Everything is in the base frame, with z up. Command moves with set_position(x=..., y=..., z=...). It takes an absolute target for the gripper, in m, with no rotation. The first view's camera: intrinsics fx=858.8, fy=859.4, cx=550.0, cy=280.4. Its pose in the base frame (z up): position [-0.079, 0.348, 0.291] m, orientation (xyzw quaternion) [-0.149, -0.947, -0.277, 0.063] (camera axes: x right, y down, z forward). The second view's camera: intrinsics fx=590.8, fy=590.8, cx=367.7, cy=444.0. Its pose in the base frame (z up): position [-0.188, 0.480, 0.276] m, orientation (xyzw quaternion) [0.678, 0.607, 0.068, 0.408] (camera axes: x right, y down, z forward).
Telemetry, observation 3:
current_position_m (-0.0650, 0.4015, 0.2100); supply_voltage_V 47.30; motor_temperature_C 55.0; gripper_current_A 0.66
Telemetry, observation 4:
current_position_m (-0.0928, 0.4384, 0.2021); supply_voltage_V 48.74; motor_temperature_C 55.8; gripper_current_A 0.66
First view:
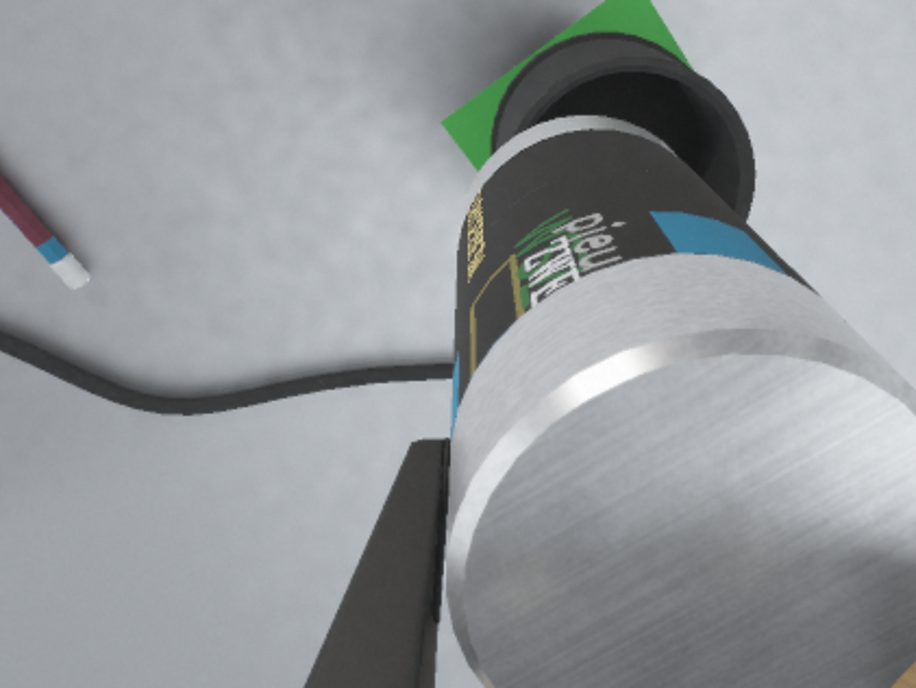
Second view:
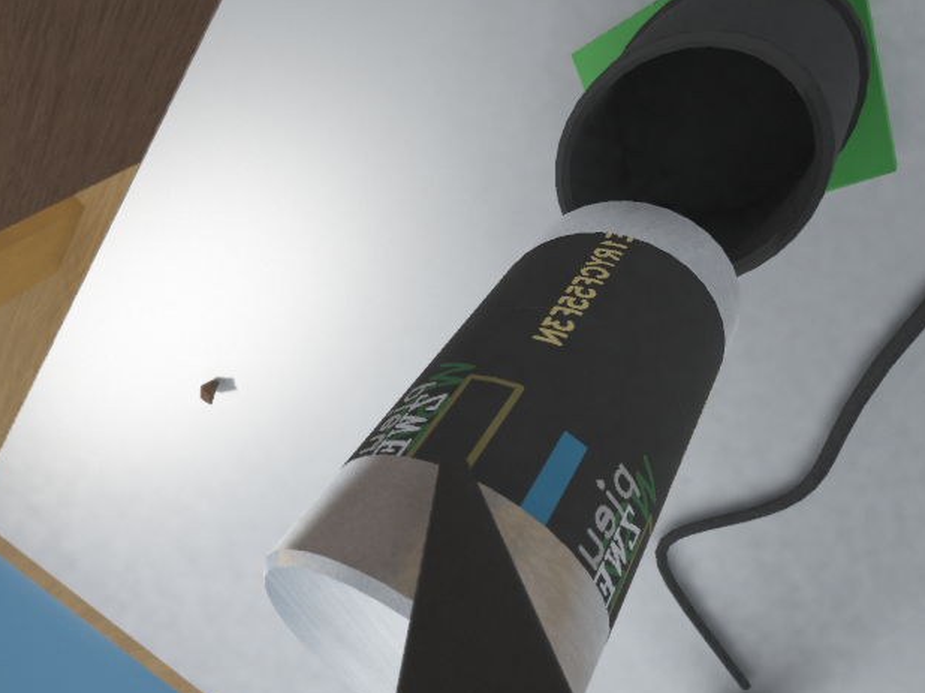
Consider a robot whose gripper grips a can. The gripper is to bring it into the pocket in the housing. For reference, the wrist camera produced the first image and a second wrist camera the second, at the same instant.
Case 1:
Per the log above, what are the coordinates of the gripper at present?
(-0.0928, 0.4384, 0.2021)
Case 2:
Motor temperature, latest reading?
55.8 C
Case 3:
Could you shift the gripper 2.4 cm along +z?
set_position(x=-0.0928, y=0.4384, z=0.2261)
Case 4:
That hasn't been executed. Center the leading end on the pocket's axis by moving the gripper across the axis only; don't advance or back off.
set_position(x=-0.1118, y=0.4422, z=0.2042)
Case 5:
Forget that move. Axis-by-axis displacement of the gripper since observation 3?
(-0.0278, 0.0369, -0.0079)
